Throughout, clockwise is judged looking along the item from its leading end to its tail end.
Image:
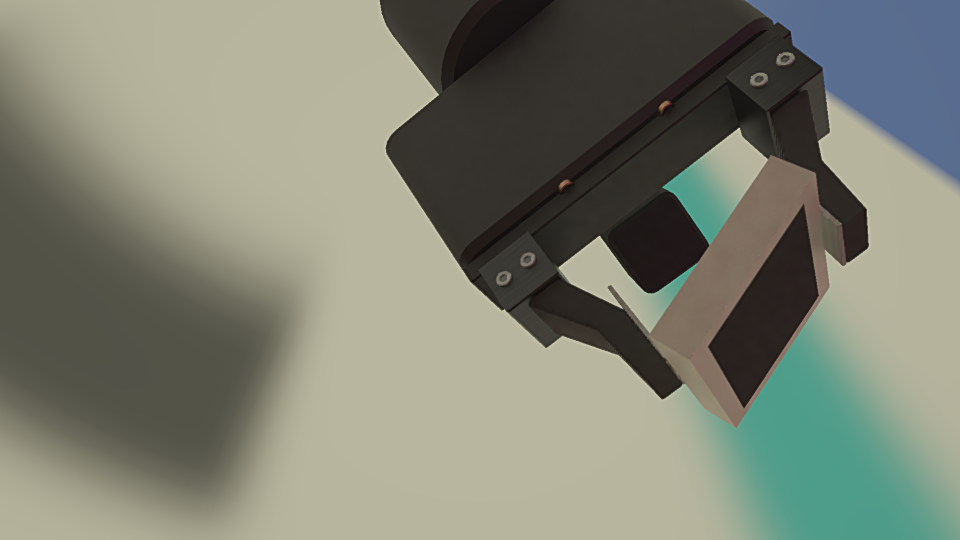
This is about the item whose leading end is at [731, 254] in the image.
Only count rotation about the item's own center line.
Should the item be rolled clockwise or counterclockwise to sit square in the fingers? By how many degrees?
clockwise, 20°
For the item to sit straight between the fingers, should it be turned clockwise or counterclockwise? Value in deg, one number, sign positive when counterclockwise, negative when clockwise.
-20
